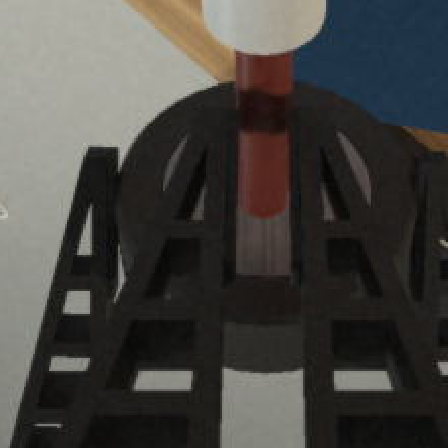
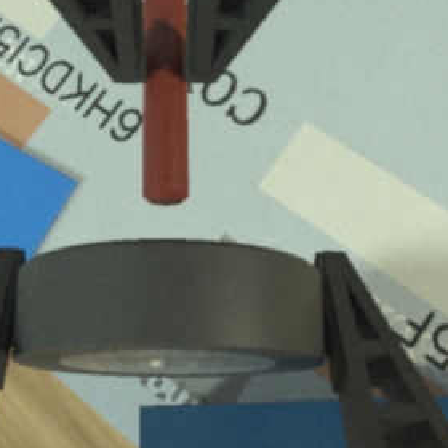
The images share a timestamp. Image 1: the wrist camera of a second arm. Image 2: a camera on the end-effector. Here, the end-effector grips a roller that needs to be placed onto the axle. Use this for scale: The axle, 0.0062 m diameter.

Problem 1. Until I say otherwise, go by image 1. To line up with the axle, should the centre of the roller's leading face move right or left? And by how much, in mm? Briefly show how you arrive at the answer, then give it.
Leading end at (267, 185), axle at (263, 200)
Gap along the axis ≈ 8.0 mm
Pushed straight on, it lands at (267, 148)
Its miss has a component of 3.6 px right
Scale that way ≈ 7.9 px/mm
Offset = 3.6 / 7.9 = 0.5 mm
Answer: 0.5 mm left

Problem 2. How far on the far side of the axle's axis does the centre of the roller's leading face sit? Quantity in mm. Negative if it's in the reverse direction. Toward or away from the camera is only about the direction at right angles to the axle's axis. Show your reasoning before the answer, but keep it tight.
Image 1: leading end at (267, 185), axle at (263, 200)
Image 2: leading end at (169, 273), axle at (166, 202)
Let g be the gap along the axis, d the offset away from image 1's camera, and s the offset to the right in image 1
s ≈ 0.5 mm
In image 1 it looks -2.1 mm out along the axis: 0.56 g - 0.83 d = -2.1
In image 2 it looks 9.7 mm out along the axis: 0.97 g + 0.24 d = 9.7
Solving: g = 8.0 mm, d = 7.9 mm
Answer: +7.9

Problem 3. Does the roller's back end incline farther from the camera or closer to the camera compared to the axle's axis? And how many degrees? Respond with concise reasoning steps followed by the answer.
Leading end at (267, 185)
10 mm back along its center line: (265, 229)
If it were straight, that would be at (266, 226)
The difference has a component of 2.9 px closer to the camera
At about 6.19 px/mm, that's 2.9 / 6.19 = 0.5 mm
Its back end leans asin(0.5 / 10) = 3° that way, so its leading end points farther from the camera
Answer: 3 degrees closer

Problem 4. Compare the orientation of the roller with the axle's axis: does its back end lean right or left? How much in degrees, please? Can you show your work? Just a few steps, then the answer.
Leading end at (267, 185)
10 mm back along its center line: (265, 229)
If it were straight, that would be at (266, 226)
The difference has a component of 1.4 px left
At about 7.11 px/mm, that's 1.4 / 7.11 = 0.2 mm
Its back end leans asin(0.2 / 10) = 1° that way, so its leading end points right
Answer: 1 degree left
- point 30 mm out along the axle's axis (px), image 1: (263, 321)
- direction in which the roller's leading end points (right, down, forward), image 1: [0.02, -0.77, -0.64]
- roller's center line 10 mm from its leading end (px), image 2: (168, 349)
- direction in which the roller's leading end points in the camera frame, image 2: [0.01, -0.92, 0.39]
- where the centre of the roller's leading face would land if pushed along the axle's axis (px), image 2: (169, 215)

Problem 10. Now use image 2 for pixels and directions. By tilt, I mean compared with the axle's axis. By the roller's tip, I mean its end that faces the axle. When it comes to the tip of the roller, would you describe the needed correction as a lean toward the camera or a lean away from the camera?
Toward

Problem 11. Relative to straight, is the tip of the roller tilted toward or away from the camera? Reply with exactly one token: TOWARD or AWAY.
AWAY

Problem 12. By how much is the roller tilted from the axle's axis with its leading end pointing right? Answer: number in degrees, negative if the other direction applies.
+1

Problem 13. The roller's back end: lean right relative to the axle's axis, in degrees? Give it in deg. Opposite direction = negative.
-1

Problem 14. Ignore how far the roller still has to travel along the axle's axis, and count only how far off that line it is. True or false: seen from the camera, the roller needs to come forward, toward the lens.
True

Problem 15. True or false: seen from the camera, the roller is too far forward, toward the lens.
False
